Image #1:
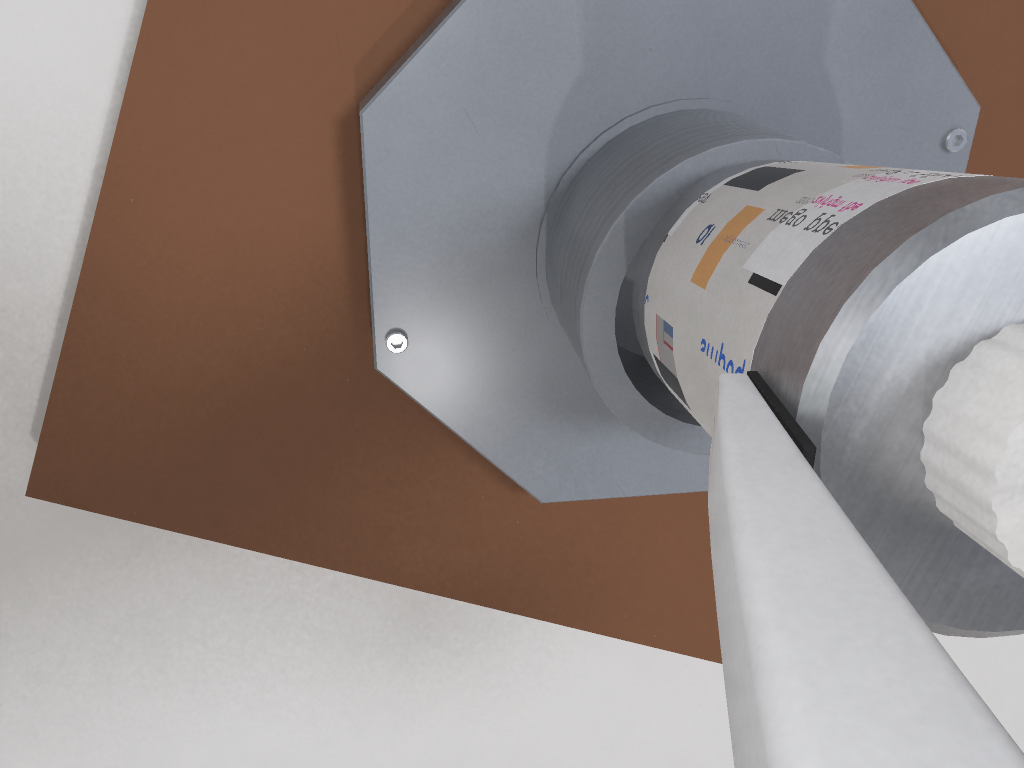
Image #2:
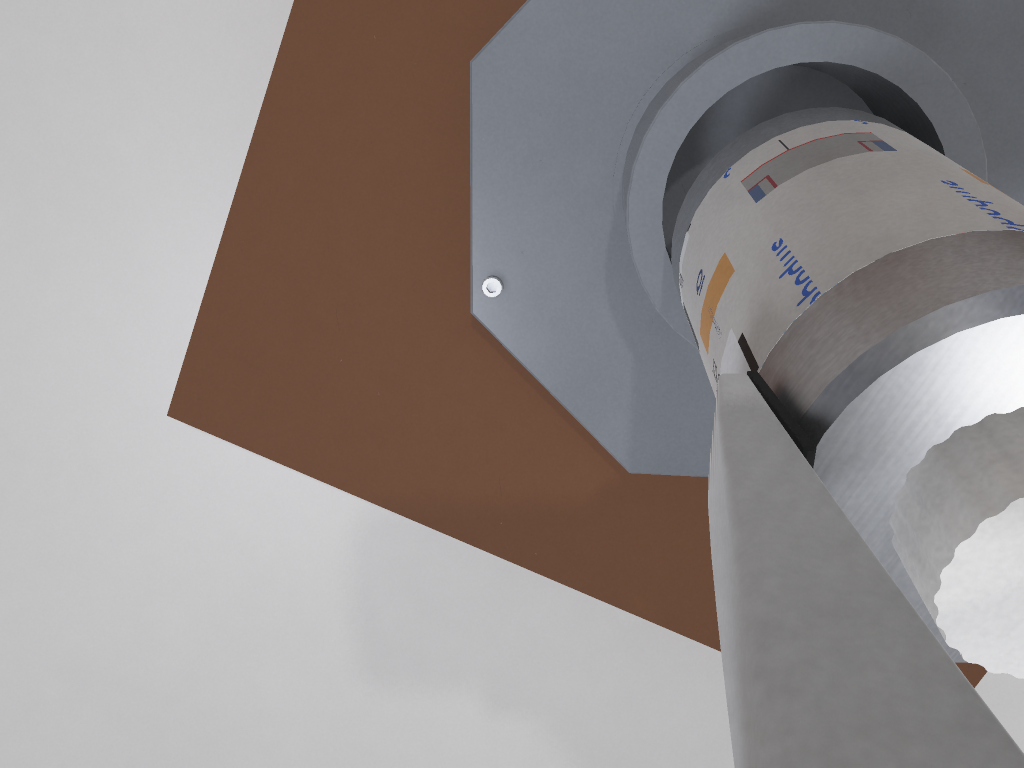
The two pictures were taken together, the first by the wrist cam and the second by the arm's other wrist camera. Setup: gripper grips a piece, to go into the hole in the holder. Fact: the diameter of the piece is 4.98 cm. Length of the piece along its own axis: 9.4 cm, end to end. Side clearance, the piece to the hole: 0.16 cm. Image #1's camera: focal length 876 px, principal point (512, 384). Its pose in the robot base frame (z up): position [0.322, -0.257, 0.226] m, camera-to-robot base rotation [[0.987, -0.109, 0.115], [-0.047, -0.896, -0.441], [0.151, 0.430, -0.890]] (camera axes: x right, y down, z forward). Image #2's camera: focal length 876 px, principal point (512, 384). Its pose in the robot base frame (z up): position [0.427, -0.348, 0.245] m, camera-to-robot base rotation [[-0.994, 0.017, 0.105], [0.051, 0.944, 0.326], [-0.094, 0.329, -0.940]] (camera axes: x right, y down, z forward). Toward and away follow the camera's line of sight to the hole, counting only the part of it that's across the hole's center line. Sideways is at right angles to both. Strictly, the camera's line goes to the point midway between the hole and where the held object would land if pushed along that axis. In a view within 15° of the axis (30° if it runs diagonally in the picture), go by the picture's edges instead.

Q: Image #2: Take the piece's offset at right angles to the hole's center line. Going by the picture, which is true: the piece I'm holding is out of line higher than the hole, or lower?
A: lower

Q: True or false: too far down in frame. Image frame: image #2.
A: True

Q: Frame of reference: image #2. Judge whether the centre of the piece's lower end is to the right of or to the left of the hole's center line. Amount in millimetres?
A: 0.3 mm left

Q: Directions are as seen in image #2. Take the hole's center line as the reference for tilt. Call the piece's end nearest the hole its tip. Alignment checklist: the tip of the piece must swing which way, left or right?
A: right

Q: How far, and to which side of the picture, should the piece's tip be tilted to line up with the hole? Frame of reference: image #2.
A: 4.0° to the right

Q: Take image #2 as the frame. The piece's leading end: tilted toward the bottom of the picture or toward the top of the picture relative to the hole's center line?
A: up

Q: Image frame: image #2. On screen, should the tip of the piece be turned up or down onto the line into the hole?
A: down
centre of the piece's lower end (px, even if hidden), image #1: (758, 293)
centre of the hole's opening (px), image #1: (744, 310)
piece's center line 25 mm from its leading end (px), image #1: (811, 319)
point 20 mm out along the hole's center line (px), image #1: (788, 350)
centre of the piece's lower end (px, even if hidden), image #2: (803, 241)
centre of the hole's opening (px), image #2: (803, 210)
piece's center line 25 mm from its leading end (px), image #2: (844, 294)
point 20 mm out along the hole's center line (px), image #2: (828, 226)
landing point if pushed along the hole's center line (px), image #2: (798, 237)
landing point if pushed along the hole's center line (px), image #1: (749, 285)

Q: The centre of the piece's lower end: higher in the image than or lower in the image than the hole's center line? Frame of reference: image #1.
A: higher

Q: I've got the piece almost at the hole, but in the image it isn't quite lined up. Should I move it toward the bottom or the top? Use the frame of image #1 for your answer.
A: bottom

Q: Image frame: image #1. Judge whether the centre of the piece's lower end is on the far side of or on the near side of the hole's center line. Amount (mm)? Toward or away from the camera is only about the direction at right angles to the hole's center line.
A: 3.1 mm to the near side

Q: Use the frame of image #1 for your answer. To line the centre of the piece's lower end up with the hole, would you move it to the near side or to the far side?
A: far side
